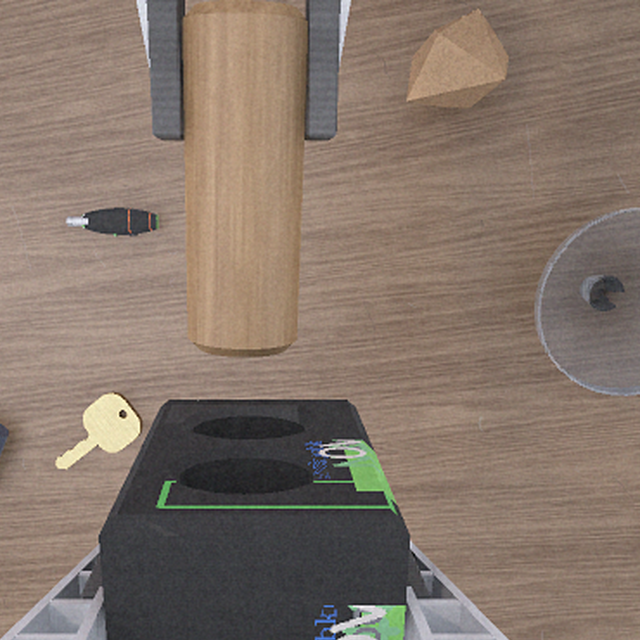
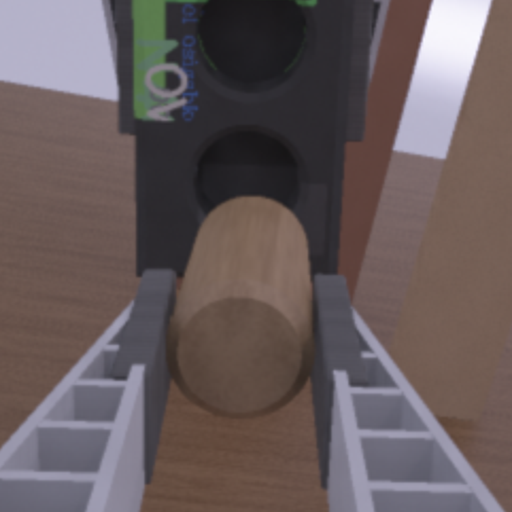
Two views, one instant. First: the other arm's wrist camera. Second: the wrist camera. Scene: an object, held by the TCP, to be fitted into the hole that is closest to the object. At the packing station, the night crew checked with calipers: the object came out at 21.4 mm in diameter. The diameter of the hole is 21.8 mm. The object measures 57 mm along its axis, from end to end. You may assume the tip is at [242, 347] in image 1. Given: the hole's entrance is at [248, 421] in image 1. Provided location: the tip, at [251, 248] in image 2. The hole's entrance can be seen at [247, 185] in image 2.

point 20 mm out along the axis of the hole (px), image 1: [248, 315]
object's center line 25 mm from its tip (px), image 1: [243, 211]
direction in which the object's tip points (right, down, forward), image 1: [-0.02, 0.91, 0.42]
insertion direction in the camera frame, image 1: [0.00, 0.93, 0.37]
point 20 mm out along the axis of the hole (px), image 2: [245, 213]
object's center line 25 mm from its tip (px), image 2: [247, 287]
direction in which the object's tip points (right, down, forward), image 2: [0.03, -0.30, 0.95]
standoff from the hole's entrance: 12.7 mm
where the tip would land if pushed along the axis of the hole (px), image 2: [252, 228]
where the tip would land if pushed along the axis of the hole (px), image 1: [242, 410]
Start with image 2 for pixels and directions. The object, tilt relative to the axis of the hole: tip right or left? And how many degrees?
1° right
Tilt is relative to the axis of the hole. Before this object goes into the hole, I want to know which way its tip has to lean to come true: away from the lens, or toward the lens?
Toward the lens
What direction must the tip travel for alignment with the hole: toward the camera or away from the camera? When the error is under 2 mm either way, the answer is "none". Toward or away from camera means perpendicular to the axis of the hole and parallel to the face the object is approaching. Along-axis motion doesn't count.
toward
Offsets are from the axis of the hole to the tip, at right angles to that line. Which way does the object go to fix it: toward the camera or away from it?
Toward the camera, 9.0 mm.
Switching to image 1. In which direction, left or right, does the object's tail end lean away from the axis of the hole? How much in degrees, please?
1° right
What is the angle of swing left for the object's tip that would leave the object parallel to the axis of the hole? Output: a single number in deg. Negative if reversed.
-1
